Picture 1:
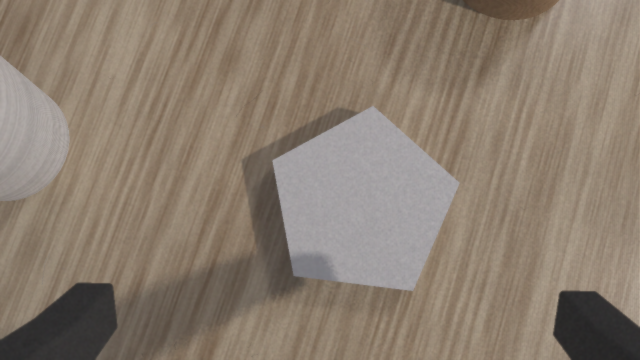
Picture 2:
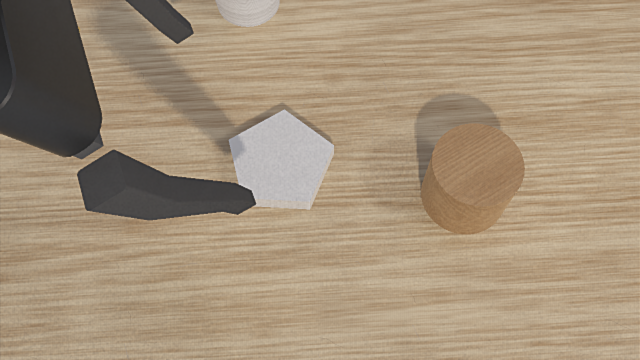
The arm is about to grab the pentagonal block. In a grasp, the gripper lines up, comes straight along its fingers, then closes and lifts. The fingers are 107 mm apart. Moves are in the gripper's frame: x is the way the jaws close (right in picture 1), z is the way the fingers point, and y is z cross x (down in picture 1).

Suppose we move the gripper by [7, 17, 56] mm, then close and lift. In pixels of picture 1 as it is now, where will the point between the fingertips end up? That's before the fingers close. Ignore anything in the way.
[351, 272]

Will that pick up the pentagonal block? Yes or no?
No

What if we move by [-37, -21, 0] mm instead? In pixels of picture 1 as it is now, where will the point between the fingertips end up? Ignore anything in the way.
[177, 226]

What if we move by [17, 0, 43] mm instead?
[386, 241]
